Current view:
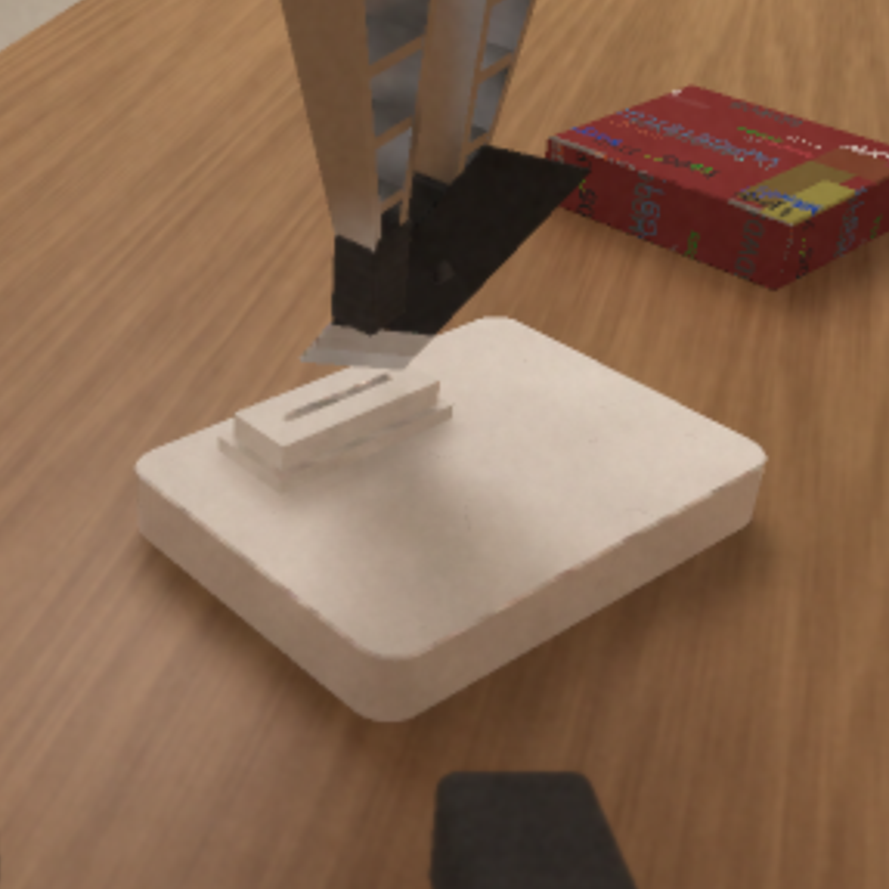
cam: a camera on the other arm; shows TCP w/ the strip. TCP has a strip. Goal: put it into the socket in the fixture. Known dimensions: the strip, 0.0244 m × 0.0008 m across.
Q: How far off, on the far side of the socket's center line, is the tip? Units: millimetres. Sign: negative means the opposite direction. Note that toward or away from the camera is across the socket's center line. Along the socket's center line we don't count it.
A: -0.4
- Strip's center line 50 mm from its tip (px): [534, 165]
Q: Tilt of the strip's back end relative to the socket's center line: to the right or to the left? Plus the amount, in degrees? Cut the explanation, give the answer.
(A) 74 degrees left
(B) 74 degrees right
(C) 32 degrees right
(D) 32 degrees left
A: C
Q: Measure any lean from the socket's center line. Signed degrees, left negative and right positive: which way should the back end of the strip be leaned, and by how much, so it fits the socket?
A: -32°
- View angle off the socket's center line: 59 degrees
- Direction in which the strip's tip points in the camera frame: [-0.51, 0.53, 0.68]
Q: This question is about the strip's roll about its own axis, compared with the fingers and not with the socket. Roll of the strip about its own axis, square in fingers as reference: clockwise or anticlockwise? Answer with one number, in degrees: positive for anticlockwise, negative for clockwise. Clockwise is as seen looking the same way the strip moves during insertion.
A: -28
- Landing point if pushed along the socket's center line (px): [350, 398]
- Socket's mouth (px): [338, 396]
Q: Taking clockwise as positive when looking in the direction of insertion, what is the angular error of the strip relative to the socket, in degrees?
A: 11°
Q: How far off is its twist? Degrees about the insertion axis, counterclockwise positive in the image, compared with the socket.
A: -11
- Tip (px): [352, 364]
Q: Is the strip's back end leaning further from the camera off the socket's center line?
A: No
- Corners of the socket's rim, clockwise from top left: [281, 416], [387, 373], [394, 377], [287, 421]
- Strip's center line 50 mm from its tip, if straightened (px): [368, 86]
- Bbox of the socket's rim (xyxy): [281, 373, 394, 421]
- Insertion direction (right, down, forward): [0.00, 0.80, 0.60]
